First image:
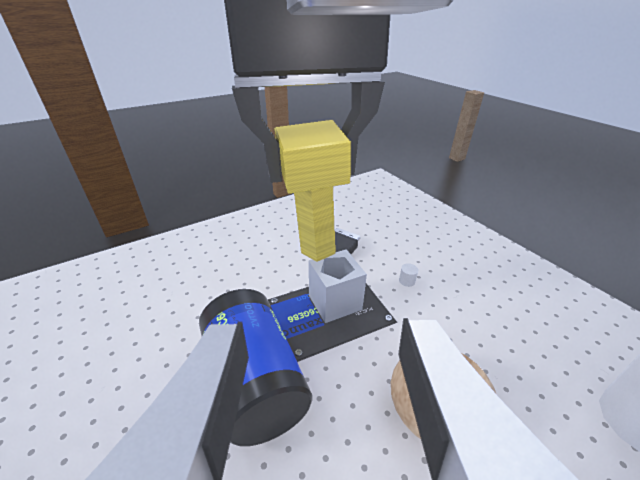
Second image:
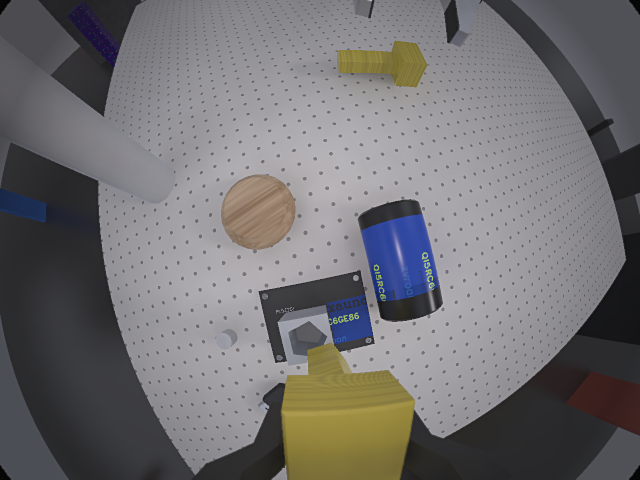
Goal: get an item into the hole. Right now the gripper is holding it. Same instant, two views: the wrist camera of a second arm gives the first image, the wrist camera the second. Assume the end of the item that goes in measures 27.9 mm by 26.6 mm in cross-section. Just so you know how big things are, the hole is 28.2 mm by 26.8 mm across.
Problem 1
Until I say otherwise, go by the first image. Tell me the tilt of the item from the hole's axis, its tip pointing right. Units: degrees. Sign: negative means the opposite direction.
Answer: 4
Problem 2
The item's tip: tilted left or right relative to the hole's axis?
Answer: Right
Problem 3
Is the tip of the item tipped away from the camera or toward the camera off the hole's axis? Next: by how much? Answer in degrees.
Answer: 1 degree away
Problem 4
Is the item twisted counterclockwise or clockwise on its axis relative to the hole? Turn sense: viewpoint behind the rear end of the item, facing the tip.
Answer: Clockwise
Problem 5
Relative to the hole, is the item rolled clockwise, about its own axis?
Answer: Yes
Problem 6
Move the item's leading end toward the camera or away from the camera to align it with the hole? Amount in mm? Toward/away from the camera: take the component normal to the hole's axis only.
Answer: 8 mm toward
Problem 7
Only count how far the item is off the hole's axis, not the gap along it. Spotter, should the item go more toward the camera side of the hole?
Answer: Yes
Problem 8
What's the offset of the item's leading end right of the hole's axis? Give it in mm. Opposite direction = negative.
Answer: -15
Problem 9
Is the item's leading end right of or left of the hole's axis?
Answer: Left
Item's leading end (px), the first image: (318, 249)
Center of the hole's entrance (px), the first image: (337, 267)
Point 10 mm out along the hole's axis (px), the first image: (337, 257)
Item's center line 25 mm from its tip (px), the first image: (316, 224)
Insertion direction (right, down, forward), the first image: [-0.01, 0.80, 0.60]
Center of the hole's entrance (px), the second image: (307, 340)
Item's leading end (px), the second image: (324, 361)
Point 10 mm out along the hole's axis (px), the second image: (306, 344)
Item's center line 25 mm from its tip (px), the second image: (328, 376)
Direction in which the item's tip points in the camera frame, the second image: [-0.06, 0.13, 0.99]
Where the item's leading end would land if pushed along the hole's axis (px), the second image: (324, 356)
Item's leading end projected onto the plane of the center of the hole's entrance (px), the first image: (318, 259)
